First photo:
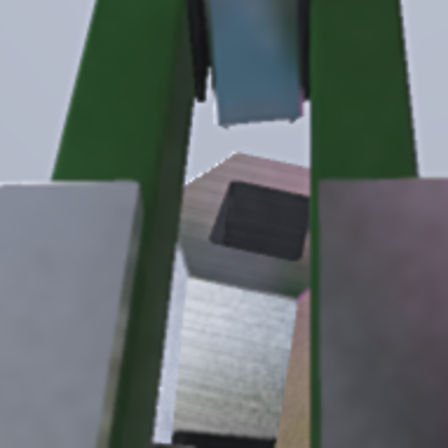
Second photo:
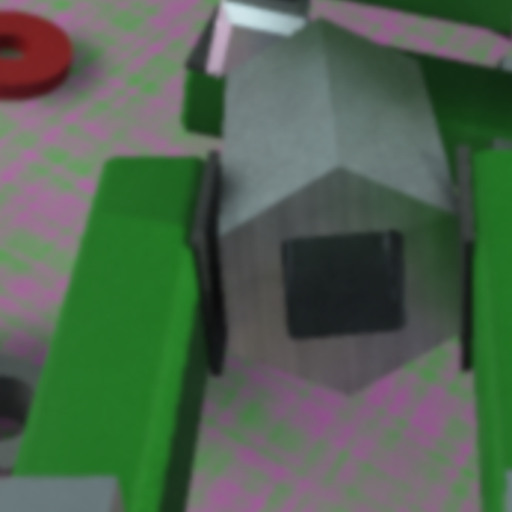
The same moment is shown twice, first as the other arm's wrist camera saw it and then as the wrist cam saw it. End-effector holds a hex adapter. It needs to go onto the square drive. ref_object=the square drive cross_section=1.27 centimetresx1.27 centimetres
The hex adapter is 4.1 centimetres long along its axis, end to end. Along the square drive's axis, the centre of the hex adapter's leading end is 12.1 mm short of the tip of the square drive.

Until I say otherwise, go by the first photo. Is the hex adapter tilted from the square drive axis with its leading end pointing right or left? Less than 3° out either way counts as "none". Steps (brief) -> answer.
Leading end at (263, 219)
30 mm back along its center line: (243, 372)
If it were straight, that would be at (271, 362)
The difference has a component of 28.5 px left
At about 6.55 px/mm, that's 28.5 / 6.55 = 4.4 mm
Its rear end leans asin(4.4 / 30) = 8° that way, so its leading end points right
Answer: Right
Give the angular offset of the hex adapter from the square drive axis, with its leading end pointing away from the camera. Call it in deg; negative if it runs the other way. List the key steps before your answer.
Leading end at (263, 219)
30 mm back along its center line: (243, 372)
If it were straight, that would be at (271, 362)
The difference has a component of 9.2 px towards the camera
At about 5.89 px/mm, that's 9.2 / 5.89 = 1.6 mm
Its rear end leans asin(1.6 / 30) = 3° that way, so its leading end points away from the camera
Answer: 3
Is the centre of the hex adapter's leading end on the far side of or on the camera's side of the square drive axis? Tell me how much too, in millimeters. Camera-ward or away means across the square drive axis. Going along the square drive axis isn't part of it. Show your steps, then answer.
The first photo: leading end at (263, 219), square drive at (258, 102)
The second photo: leading end at (325, 115), square drive at (256, 54)
Let g be the gap along the axis, d the offset away from the first photo's camera, and s the offset to the right in the first photo
s ≈ -0.1 mm
In the first photo it looks 16.0 mm out along the axis: 0.76 g - 0.65 d = 16.0
In the second photo it looks 10.5 mm across the axis (right is positive): -1.0 d - 0.06 s = 10.5
Solving: g = 12.1 mm, d = -10.5 mm
Answer: 10.5 mm to the camera's side
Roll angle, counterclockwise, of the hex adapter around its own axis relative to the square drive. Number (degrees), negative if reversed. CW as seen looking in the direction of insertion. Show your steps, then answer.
Across its leading end, its midline runs from (169, 198) to (359, 240)
Matched to the square drive, that would run from (165, 218) to (359, 220)
So it's rolled about 16° counterclockwise
Answer: 16
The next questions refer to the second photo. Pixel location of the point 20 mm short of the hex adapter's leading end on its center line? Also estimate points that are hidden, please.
(333, 187)
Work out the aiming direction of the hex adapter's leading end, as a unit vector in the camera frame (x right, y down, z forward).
[-0.12, -0.39, 0.91]
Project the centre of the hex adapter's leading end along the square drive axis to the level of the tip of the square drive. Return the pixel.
(328, 68)
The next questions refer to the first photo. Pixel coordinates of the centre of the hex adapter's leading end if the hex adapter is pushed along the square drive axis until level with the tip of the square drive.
(260, 154)
